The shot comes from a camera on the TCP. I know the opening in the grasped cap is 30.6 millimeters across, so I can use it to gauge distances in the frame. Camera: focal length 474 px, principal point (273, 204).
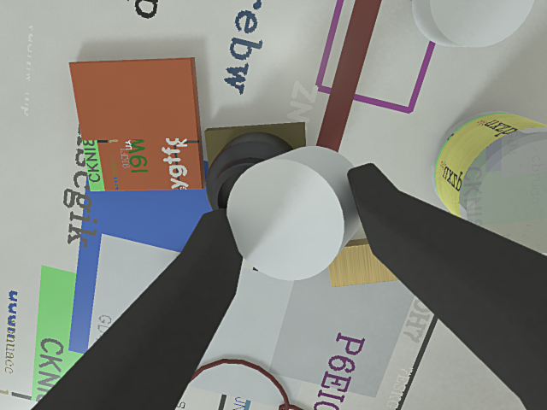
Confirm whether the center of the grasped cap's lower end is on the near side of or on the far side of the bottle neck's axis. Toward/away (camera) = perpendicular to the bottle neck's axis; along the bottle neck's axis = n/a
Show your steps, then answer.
Leading end at (314, 198), bottle neck at (249, 202)
Gap along the axis ≈ 14.9 mm
Pushed straight on, it lands at (313, 185)
Its miss has a component of 25.9 px to the near side
Scale that way ≈ 2.63 px/mm
Offset = 25.9 / 2.63 = 9.8 mm
So: Near side

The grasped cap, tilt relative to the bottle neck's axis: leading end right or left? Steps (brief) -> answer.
Leading end at (314, 198)
20 mm back along its center line: (293, 213)
If it were straight, that would be at (315, 220)
The difference has a component of 23.0 px left
At about 3.45 px/mm, that's 23.0 / 3.45 = 6.7 mm
Its tail end leans asin(6.7 / 20) = 20° that way, so its leading end points right
So: Right

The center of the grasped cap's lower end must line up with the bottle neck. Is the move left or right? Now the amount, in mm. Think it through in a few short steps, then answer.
Leading end at (314, 198), bottle neck at (249, 202)
Gap along the axis ≈ 14.9 mm
Pushed straight on, it lands at (313, 185)
Its miss has a component of 60.5 px right
Scale that way ≈ 2.76 px/mm
Offset = 60.5 / 2.76 = 21.9 mm
So: 21.9 mm left

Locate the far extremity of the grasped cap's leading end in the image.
(305, 246)

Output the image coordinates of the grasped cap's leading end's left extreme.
(266, 186)

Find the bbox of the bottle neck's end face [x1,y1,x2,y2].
[212, 165, 287, 237]

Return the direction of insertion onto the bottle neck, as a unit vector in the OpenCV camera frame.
[0.06, -0.33, 0.94]

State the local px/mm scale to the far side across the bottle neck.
2.6
